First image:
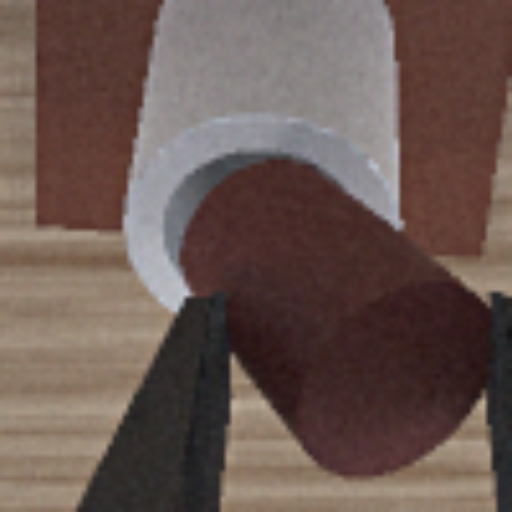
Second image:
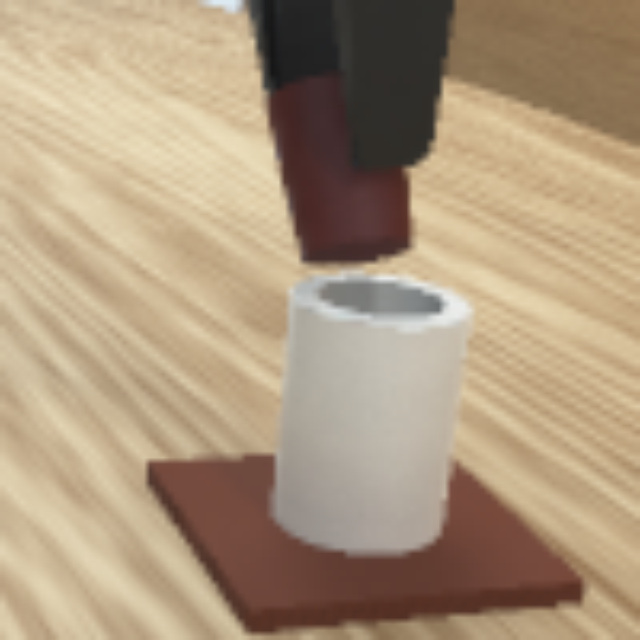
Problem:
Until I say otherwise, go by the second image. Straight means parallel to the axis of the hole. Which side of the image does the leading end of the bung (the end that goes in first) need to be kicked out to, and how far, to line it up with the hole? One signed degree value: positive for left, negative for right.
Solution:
15°

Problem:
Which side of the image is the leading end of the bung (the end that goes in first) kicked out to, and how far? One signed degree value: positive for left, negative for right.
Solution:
-15°

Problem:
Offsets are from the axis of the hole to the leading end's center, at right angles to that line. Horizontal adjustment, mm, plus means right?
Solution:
4.6 mm

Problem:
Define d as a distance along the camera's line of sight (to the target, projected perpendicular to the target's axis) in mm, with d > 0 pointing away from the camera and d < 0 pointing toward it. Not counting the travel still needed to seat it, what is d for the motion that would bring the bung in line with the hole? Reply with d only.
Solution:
2.4

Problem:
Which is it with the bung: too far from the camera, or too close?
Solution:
Too close to the camera, 2.4 mm.

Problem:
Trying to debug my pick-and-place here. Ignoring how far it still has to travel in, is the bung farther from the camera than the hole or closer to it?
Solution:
Closer

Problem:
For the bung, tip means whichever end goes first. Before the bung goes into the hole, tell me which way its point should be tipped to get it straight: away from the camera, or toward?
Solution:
Away

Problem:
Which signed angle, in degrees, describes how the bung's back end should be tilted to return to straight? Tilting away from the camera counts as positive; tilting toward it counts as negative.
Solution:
-27°

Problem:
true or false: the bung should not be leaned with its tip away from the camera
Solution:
false
